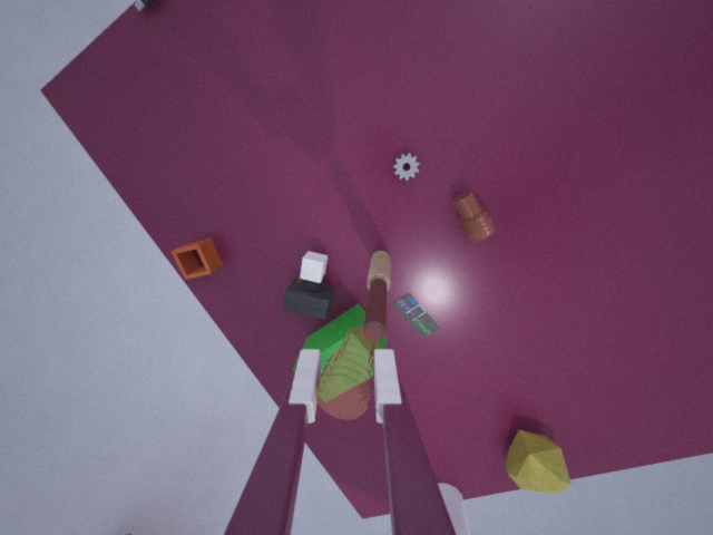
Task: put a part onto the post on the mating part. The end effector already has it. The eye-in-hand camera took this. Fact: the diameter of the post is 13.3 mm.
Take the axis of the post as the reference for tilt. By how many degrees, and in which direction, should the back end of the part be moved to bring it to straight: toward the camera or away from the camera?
5°, toward the camera

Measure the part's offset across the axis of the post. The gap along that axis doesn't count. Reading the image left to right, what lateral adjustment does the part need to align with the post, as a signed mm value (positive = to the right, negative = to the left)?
+6.2 mm

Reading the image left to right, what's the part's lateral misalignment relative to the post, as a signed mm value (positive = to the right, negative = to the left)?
-6.2 mm

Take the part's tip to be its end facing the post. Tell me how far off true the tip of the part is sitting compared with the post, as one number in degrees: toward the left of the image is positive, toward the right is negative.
-7°

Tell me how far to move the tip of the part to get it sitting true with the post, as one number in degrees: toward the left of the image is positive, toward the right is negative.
7°

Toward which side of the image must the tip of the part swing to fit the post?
Left

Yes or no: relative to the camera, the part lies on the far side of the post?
No

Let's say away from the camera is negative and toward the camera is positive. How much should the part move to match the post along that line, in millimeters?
-3.0 mm
